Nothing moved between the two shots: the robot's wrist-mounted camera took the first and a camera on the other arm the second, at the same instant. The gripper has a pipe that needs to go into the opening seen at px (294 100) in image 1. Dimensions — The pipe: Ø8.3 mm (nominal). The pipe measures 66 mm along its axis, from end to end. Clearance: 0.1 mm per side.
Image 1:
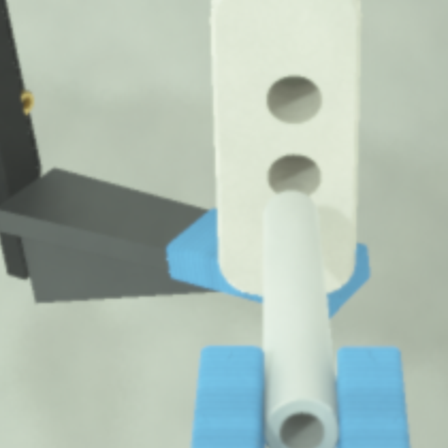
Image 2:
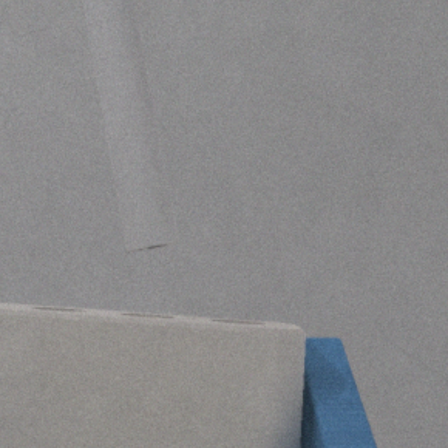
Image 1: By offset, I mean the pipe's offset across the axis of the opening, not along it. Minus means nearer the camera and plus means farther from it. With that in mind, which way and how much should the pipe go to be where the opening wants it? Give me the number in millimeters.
-14.3 mm
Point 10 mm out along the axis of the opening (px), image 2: (63, 246)
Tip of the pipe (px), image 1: (291, 216)
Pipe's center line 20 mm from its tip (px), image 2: (130, 123)
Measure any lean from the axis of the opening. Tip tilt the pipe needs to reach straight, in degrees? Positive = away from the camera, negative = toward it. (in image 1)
-14°
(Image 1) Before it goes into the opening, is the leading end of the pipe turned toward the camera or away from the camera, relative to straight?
away
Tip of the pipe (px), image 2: (153, 247)
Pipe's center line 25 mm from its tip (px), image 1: (294, 281)
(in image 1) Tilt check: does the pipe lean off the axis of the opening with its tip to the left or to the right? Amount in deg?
1° left
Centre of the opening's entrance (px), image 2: (58, 309)
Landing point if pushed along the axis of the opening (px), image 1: (291, 178)
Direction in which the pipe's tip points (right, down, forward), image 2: [0.17, 0.98, -0.14]
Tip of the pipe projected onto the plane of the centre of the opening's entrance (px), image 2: (148, 315)
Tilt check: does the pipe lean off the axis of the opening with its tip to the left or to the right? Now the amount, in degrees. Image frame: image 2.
14° right
